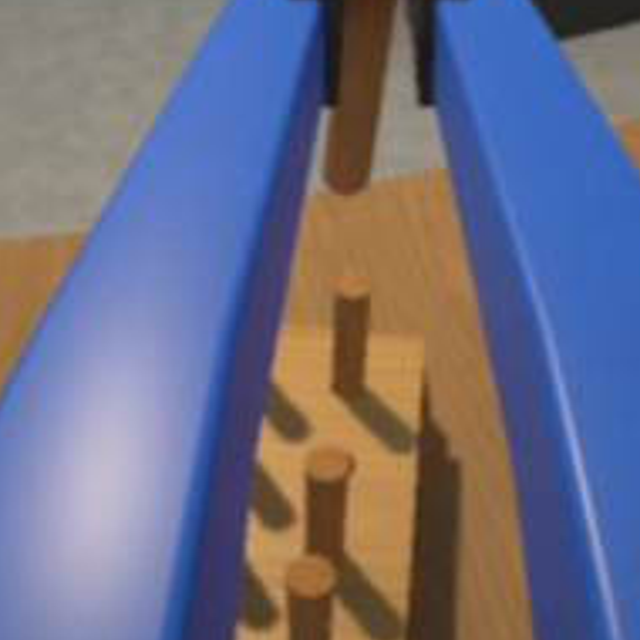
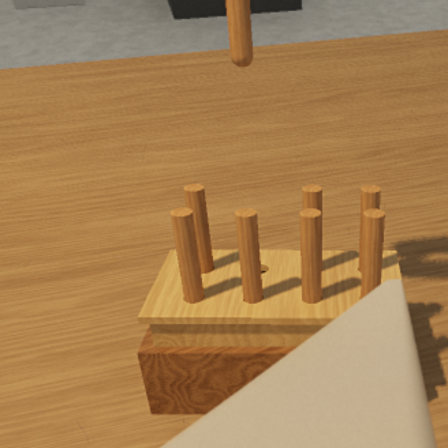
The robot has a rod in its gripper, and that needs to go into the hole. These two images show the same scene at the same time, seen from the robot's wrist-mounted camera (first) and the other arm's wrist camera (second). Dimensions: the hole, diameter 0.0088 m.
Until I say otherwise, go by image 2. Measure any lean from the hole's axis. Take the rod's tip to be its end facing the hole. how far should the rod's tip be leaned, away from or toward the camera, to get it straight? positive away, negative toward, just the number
+4°

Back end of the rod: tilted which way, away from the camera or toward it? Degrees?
Away from the camera, 4°

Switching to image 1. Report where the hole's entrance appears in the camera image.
(336, 464)

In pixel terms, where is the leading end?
(344, 190)

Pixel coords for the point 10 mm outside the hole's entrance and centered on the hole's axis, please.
(337, 442)

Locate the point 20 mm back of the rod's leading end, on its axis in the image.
(357, 94)

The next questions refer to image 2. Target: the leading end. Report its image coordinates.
(242, 67)

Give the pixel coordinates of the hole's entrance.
(259, 269)

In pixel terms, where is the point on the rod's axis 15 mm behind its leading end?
(239, 22)

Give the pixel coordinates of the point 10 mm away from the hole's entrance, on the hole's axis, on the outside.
(257, 249)

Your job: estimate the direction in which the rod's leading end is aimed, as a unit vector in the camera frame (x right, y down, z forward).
[-0.01, 0.86, 0.51]

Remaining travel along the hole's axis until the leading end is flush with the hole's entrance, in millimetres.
86.7 mm

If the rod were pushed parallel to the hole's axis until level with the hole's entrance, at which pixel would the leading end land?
(258, 270)

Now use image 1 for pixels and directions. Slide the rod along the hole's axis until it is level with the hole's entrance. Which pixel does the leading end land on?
(332, 463)
